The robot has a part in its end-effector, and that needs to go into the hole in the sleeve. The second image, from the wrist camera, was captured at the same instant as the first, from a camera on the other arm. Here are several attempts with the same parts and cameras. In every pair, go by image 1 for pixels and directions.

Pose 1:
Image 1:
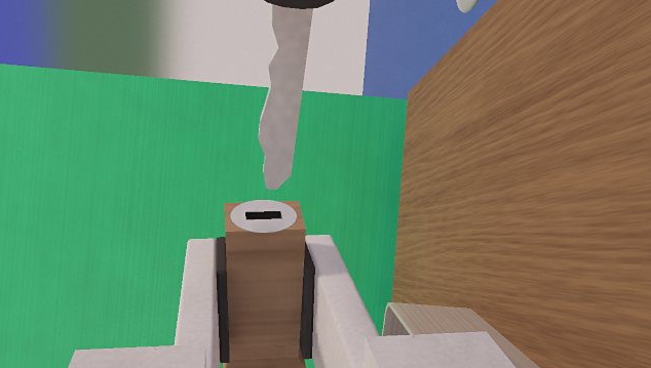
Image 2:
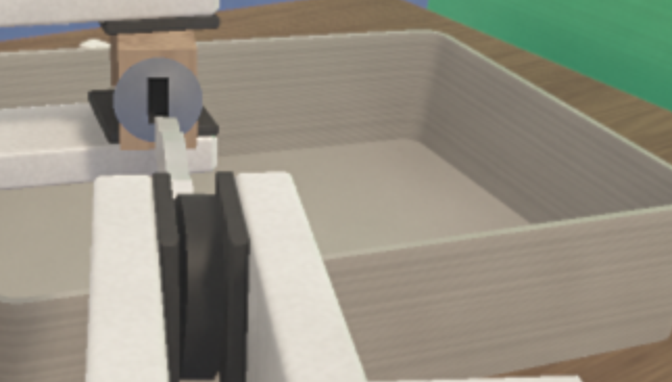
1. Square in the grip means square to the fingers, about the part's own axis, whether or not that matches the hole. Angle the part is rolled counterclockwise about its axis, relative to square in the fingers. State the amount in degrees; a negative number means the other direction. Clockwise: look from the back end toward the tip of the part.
-3
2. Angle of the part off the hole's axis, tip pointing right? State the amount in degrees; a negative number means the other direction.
-5
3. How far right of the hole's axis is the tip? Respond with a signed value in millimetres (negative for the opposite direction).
1.3

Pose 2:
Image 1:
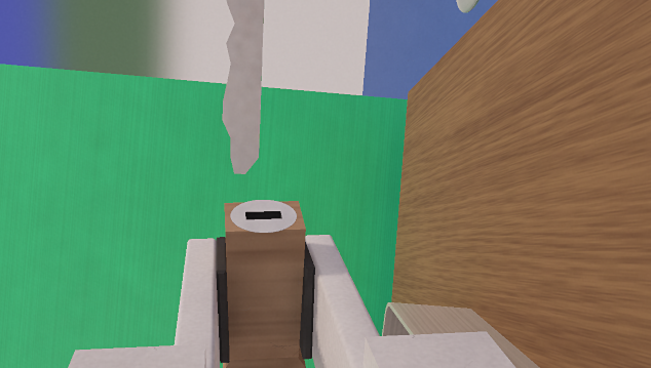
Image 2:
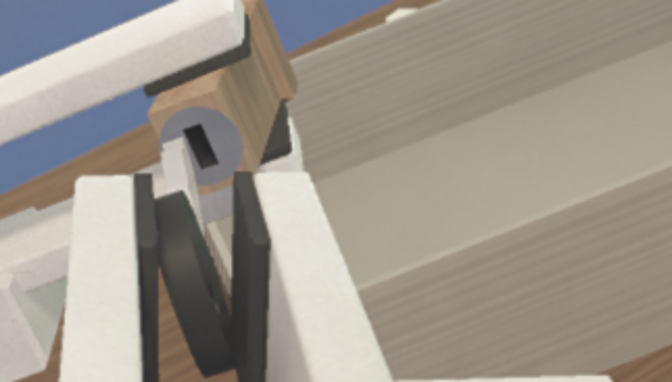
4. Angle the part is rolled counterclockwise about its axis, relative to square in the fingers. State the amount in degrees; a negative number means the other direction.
19
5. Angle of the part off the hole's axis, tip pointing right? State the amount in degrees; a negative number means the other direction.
-2
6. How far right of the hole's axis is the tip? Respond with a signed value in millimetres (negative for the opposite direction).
-4.3
